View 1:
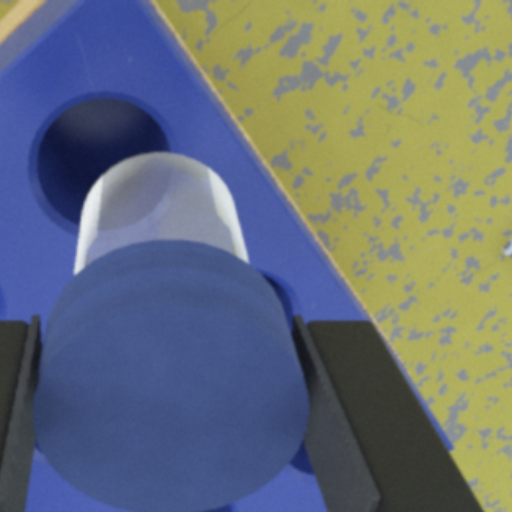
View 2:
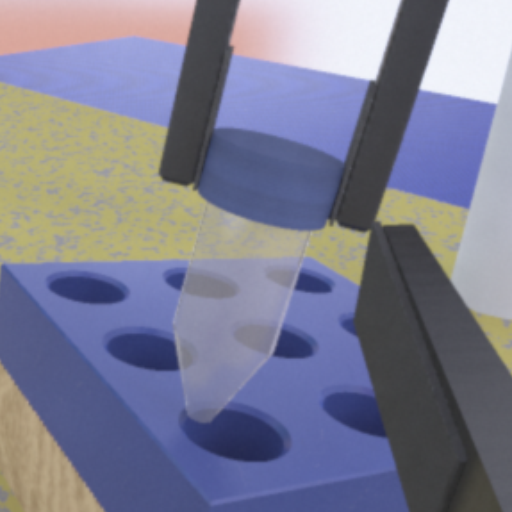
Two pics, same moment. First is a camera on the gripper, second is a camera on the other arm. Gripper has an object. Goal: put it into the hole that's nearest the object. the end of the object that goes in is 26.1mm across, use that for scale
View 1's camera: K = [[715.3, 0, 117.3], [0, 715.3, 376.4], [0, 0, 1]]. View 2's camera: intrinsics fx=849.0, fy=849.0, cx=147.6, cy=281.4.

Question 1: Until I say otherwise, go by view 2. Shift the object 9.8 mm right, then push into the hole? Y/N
No. Tilt the object's back end 4° left, pivoting on its tip. Then make that move, and push it straight in.
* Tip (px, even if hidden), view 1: [155, 174]
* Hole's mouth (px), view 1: [105, 171]
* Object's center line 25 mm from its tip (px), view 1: [158, 232]
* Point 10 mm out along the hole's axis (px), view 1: [106, 191]
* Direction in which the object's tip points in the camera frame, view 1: [0.02, -0.61, 0.79]
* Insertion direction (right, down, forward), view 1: [-0.05, -0.60, 0.80]
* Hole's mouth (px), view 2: [235, 429]
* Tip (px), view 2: [199, 415]
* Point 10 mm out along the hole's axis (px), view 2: [242, 395]
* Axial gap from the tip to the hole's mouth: 1.2 mm
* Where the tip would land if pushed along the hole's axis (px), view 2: [198, 419]
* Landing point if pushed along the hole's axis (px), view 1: [154, 171]

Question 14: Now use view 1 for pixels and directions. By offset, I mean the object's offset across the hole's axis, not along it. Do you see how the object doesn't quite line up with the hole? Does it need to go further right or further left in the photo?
It needs to go further left.

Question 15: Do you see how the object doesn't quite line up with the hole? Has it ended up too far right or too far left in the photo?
It's ended up too far right.

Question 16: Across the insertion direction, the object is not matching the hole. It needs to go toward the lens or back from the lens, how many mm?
Toward the lens, 2.0 mm.

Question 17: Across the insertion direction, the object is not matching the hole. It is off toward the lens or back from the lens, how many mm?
Back from the lens, 2.0 mm.
